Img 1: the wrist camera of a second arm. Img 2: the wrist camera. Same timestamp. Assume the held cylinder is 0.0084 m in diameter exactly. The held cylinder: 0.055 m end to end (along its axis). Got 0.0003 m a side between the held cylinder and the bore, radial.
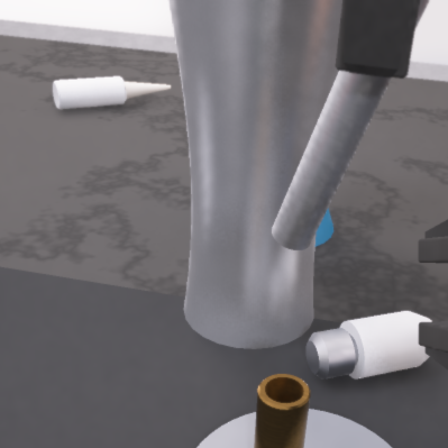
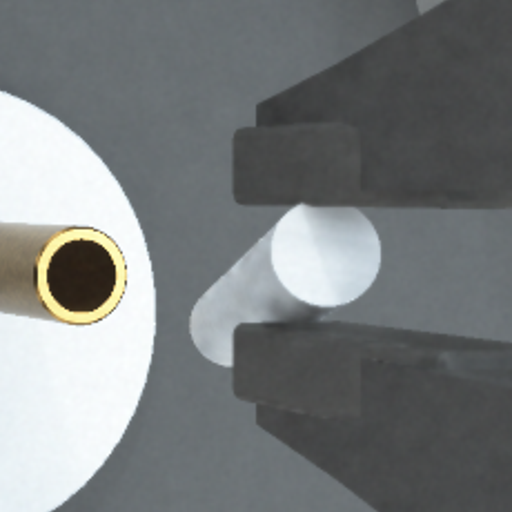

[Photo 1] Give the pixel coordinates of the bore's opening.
[284, 389]

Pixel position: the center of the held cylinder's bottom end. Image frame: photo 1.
[291, 235]

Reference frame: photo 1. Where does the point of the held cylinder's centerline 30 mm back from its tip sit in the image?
[348, 111]

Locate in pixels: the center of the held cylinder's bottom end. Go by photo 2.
[231, 325]

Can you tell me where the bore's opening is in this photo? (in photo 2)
[81, 275]

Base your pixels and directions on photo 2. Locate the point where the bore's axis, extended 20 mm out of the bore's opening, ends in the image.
[146, 283]

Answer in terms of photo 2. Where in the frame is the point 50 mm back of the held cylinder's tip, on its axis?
[315, 260]

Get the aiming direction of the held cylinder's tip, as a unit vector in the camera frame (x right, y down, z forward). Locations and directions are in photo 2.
[0.06, 0.17, 0.98]

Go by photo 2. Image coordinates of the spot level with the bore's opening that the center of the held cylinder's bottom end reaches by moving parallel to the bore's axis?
[98, 306]

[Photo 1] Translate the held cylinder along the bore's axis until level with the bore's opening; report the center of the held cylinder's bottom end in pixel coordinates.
[278, 377]

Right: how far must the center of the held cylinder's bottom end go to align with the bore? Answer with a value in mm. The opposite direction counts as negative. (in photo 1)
+2

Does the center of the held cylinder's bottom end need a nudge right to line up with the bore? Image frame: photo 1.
yes

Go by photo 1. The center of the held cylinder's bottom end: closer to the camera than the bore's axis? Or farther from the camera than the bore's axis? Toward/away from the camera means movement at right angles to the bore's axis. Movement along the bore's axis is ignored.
farther

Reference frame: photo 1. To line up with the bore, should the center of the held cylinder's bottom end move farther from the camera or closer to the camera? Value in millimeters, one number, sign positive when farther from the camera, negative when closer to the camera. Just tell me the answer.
-4

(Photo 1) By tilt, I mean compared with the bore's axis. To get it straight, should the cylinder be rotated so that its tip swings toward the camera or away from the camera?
Toward the camera

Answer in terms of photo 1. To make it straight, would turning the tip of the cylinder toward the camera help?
Yes

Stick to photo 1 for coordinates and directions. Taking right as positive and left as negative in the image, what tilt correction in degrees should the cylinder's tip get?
15°

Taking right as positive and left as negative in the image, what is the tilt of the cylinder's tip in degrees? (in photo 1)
-15°

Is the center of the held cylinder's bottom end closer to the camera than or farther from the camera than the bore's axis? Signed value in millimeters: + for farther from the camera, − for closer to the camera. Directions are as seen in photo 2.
+3

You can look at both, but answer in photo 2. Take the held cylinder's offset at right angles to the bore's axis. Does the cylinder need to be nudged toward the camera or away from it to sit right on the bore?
Toward it
